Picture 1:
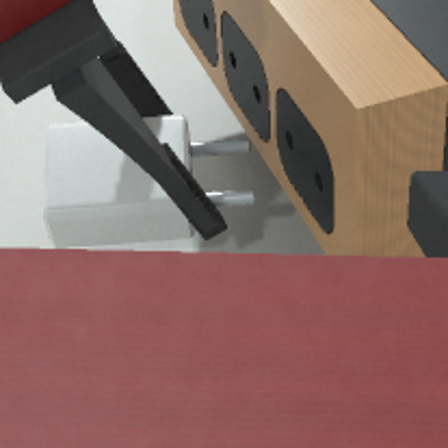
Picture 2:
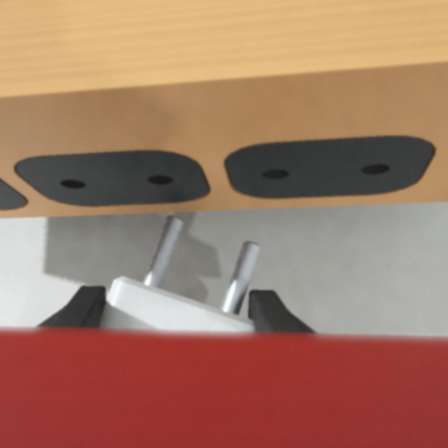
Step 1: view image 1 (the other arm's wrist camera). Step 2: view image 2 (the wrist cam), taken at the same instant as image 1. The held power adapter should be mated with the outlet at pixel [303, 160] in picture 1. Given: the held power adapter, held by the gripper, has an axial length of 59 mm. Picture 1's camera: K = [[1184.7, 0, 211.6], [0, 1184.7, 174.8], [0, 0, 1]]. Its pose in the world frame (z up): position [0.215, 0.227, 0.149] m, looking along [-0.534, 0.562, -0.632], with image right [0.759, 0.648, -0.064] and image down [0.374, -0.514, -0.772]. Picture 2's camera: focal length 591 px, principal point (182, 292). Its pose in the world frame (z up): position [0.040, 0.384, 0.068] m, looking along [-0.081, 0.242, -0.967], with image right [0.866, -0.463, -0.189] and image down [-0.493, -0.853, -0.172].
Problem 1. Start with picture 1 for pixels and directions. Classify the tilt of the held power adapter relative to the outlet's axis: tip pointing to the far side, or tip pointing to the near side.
near side
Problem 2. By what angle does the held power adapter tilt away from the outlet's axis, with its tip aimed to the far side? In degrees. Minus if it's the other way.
-14
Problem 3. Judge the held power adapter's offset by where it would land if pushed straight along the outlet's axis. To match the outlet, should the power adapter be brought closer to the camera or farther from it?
Closer
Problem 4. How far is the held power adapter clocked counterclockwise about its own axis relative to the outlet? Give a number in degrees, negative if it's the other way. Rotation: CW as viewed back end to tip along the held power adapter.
-12
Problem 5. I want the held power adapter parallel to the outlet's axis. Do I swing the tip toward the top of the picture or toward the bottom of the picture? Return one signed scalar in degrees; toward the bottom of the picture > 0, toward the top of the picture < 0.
-11
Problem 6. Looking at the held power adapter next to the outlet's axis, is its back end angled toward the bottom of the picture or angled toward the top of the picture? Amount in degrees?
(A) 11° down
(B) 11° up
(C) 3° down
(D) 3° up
B
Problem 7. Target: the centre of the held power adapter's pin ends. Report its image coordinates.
(252, 170)
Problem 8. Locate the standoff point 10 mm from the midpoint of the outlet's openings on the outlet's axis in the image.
(268, 170)
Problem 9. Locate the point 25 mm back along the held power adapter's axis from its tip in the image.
(165, 177)
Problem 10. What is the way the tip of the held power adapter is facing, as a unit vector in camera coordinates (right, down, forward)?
[1.00, -0.08, -0.02]
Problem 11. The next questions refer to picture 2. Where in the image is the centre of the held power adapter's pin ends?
(214, 230)
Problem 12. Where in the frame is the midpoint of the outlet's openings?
(324, 172)
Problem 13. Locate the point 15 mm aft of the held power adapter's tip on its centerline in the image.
(193, 291)
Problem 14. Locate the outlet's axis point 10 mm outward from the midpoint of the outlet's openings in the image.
(325, 221)
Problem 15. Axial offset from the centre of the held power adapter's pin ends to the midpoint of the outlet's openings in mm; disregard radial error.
6 mm
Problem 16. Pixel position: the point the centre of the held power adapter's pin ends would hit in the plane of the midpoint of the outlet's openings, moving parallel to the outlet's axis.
(214, 207)
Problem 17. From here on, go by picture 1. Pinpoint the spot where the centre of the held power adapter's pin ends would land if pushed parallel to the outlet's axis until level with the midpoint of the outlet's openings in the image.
(270, 165)
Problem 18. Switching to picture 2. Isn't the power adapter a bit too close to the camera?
No
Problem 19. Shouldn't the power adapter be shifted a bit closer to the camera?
Yes
